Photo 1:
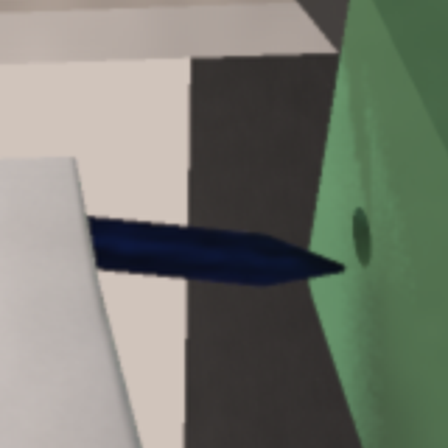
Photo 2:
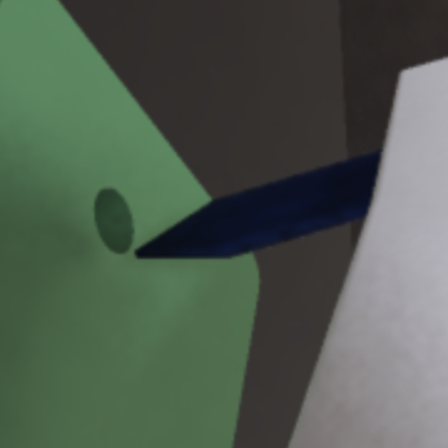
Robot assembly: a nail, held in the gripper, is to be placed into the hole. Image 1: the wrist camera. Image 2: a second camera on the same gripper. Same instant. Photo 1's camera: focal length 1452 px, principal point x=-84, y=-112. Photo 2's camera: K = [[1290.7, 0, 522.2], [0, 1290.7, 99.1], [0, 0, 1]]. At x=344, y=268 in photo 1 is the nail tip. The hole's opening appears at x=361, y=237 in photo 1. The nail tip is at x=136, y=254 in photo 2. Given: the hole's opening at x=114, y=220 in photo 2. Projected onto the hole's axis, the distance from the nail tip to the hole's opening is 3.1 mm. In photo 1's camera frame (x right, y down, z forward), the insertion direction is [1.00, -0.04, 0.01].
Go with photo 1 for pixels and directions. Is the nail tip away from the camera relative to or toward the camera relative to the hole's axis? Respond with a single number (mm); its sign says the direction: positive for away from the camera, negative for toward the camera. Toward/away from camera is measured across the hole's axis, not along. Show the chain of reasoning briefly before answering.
Photo 1: leading end at x=344, y=268, hole at x=361, y=237
Photo 2: leading end at x=136, y=254, hole at x=114, y=220
Let g be the gap along the axis, d the offset away from photo 1's camera, and s the offset downward in photo 1
s ≈ 3.1 mm
In photo 1 it looks 2.0 mm out along the axis: 0.96 g + 0.28 d = 2.0
In photo 2 it looks 3.4 mm across the axis (down is positive): -1.0 d - 0.03 s = 3.4
Solving: g = 3.1 mm, d = -3.5 mm
Answer: -3.5

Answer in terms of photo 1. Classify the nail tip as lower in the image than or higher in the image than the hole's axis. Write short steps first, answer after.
Leading end at x=344, y=268, hole at x=361, y=237
Gap along the axis ≈ 3.1 mm
Pushed straight in, it lands at x=375, y=267
Its miss has a component of 31.0 px down in the image
Scale that way ≈ 10.04 px/mm
Offset = 31.0 / 10.04 = 3.1 mm
Answer: Lower

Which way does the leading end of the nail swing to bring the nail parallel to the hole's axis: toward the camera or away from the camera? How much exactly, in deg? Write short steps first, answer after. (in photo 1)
If it were straight, the nail would be seen about 74° from end-on
It's seen about 76° from end-on
Its tail end leans 76 - 74 = 2° away from the camera, so its leading end points toward the camera
Answer: Away, 2 deg
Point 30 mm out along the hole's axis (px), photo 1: x=75, y=247
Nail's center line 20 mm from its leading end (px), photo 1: x=147, y=248
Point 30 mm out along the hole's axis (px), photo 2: x=420, y=136
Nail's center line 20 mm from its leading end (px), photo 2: x=352, y=189
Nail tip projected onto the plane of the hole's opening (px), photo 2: x=105, y=262

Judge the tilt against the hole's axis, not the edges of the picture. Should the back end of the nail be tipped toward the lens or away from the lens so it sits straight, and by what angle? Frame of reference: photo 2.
Toward the lens, 8°
